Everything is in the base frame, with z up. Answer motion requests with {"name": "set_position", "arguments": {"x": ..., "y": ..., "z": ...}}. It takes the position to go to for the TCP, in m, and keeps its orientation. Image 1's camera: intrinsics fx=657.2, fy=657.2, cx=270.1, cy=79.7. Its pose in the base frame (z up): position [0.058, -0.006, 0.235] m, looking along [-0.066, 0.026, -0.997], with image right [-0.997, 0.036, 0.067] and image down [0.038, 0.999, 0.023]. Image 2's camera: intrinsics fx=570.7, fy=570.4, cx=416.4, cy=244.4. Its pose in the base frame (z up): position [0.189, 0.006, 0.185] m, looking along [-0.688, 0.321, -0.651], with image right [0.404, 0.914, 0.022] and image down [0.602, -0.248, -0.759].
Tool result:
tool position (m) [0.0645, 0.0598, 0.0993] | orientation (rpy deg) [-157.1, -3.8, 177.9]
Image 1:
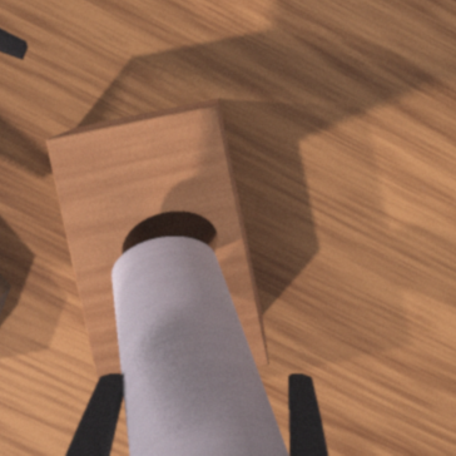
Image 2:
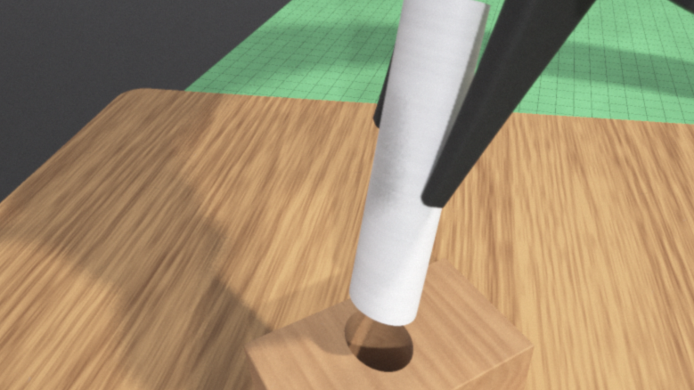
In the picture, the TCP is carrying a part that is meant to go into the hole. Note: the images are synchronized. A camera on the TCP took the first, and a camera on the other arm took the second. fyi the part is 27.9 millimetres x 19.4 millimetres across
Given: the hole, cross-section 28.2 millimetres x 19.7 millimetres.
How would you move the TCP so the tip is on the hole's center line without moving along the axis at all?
{"name": "set_position", "arguments": {"x": 0.0646, "y": 0.0581, "z": 0.0993}}
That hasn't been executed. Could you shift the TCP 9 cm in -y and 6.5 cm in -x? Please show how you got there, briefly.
Now at [0.0645, 0.0598, 0.0993]
Move by [-0.0650, -0.0900, 0.0000]
x: 0.0645 - 0.0650 = -0.0005
y: 0.0598 - 0.0900 = -0.0302
z: 0.0993 + 0.0000 = 0.0993
Answer: {"name": "set_position", "arguments": {"x": -0.0005, "y": -0.0302, "z": 0.0993}}
